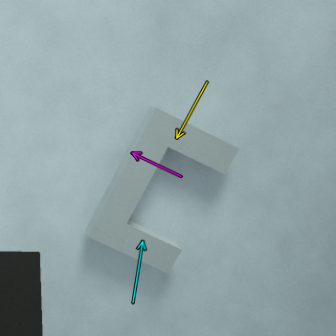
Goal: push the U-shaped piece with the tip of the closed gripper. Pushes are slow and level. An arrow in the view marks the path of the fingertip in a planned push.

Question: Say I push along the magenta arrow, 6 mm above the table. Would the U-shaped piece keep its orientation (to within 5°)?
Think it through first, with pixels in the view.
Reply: The push goes from (181, 176) to (132, 153).
In the view, it goes mostly left.
The center of mass is at (150, 186).
The push's line passes above the center of mass.
Pushing left, above the center of mass, turns it counterclockwise.
Answer: No
